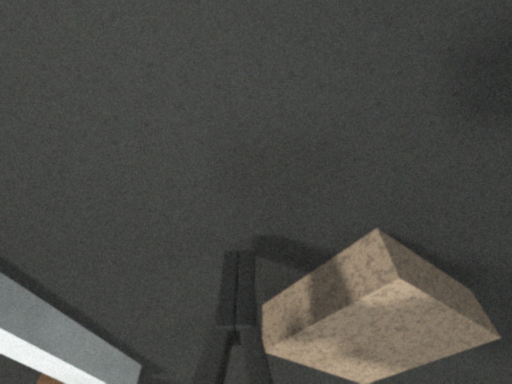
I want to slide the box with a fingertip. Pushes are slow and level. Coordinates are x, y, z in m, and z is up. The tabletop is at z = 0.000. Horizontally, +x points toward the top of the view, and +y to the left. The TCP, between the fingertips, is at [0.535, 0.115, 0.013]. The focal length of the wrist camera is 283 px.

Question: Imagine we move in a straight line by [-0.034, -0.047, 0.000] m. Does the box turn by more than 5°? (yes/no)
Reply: no

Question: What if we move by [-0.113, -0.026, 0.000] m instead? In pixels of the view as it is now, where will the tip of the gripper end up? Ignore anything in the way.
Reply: [285, 364]
